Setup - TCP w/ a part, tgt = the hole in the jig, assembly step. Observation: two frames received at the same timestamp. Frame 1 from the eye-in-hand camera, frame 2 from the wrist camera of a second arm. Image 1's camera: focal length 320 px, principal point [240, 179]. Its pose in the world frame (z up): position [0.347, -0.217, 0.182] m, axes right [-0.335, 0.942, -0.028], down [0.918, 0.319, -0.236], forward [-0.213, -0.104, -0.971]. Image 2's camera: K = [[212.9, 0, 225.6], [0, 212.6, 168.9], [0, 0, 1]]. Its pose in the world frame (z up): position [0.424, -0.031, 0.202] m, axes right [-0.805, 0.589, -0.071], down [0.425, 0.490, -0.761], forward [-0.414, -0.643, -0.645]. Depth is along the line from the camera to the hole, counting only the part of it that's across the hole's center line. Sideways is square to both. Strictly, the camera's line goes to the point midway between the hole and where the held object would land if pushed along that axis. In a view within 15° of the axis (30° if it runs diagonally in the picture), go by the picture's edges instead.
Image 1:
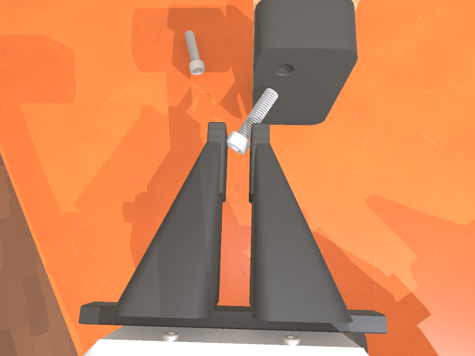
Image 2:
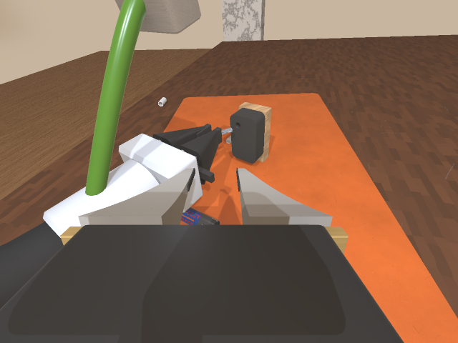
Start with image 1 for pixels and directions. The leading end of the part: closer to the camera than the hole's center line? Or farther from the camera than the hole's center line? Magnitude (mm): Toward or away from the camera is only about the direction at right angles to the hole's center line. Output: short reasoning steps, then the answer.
Image 1: tip at [272, 92], hole at [284, 70]
Image 2: tip at [231, 129], hole at [238, 125]
Let g be the gap along the axis, d the offset away from image 1's camera, and s the offset to the right in image 1
s ≈ -4.9 mm
In image 1 it looks 8.6 mm out along the axis: 0.84 g + 0.54 d + 0.01 s = 8.6
In image 2 it looks -1.0 mm across the axis (down is positive): 0.78 d + 0.63 s = -1.0
Solving: g = 8.6 mm, d = 2.7 mm
Answer: Farther, 2.7 mm
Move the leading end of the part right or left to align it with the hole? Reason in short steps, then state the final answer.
Tip at [272, 92], hole at [284, 70]
Gap along the axis ≈ 8.5 mm
Pushed straight in, it lands at [272, 74]
Its miss has a component of 12.0 px left
Scale that way ≈ 2.45 px/mm
Offset = 12.0 / 2.45 = 4.9 mm
Answer: Right
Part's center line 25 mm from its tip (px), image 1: [238, 142]
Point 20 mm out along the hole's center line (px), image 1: [284, 115]
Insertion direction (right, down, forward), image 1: [0.03, -0.97, 0.24]
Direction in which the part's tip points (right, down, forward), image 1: [0.55, -0.82, 0.15]
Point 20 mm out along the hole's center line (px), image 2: [229, 132]
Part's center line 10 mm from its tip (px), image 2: [224, 131]
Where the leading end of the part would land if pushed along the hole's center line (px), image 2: [235, 126]
